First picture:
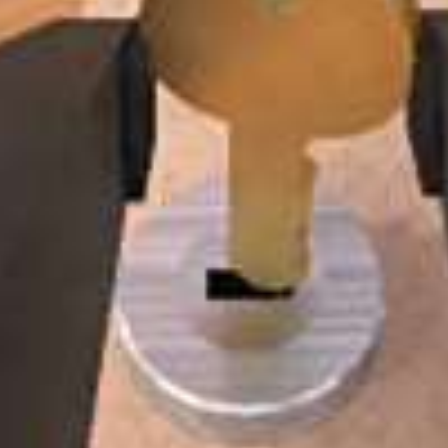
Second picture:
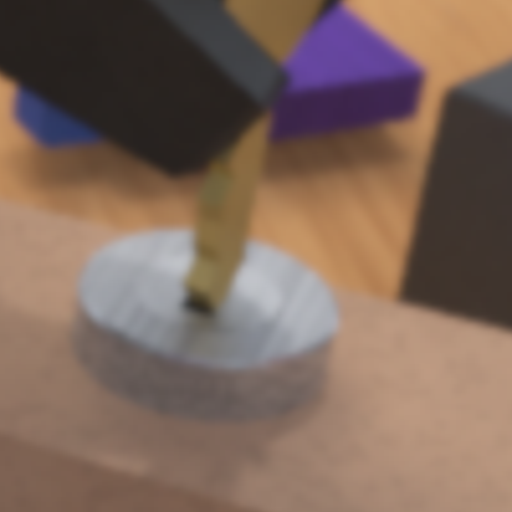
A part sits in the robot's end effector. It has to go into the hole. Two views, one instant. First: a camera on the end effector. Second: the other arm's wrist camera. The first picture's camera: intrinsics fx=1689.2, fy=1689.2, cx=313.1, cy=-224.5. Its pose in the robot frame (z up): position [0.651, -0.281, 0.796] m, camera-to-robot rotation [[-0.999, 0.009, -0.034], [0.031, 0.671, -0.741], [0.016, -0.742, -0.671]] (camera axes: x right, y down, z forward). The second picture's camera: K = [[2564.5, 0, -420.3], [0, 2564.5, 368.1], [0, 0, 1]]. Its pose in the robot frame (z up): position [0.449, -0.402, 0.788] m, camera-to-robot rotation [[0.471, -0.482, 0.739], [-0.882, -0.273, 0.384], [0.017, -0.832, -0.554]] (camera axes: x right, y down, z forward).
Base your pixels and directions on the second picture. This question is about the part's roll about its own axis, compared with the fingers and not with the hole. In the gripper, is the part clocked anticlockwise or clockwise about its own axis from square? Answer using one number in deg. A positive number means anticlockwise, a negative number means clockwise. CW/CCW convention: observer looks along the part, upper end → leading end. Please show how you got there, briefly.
Across its leading end, its midline runs from [195, 295] to [220, 305]
Square in the fingers, that would run from [194, 296] to [221, 303]
So it's rolled about 12° clockwise
Final answer: -12
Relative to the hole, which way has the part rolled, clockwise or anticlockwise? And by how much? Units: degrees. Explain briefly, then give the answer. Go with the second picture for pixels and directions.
Across its leading end, its midline runs from [195, 295] to [220, 305]
Matched to the hole, that would run from [194, 296] to [221, 303]
So it's rolled about 12° clockwise
Final answer: clockwise, 12°
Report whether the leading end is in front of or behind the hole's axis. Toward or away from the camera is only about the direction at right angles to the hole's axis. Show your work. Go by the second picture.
The second picture: leading end at [208, 300], hole at [208, 293]
The first picture: leading end at [269, 276], hole at [249, 283]
Let g be the gap along the axis, d the offset away from the second picture's camera, and s the offset to the right in the second picture
s ≈ 0.1 mm
In the second picture it looks -0.6 mm out along the axis: 0.86 g + 0.51 d = -0.6
In the first picture it looks 1.8 mm across the axis (right is positive): -0.98 d - 0.19 s = 1.8
Solving: g = 0.4 mm, d = -1.9 mm
Final answer: in front
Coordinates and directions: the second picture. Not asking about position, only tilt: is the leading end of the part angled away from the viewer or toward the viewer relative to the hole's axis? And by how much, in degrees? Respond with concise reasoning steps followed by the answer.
Leading end at [208, 300]
20 mm back along its center line: [241, 105]
If it were straight, that would be at [243, 103]
The difference has a component of 2.2 px toward the viewer
At about 5.25 px/mm, that's 2.2 / 5.25 = 0.4 mm
Its upper end leans asin(0.4 / 20) = 1° that way, so its leading end points away from the viewer
Final answer: away, 1°
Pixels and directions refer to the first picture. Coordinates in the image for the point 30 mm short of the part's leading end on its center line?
[278, 60]
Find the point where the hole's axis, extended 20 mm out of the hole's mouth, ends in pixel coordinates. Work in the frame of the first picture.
[247, 147]
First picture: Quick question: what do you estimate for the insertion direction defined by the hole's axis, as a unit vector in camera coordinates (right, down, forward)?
[-0.02, 0.74, 0.67]
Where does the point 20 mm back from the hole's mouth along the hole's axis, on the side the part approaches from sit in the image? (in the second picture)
[243, 97]
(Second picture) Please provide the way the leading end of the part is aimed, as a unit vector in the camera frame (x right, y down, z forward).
[-0.01, 0.82, 0.57]
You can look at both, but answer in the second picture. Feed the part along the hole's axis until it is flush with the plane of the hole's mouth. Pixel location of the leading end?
[207, 303]
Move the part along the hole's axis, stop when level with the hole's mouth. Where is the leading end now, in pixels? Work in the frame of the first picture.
[269, 278]
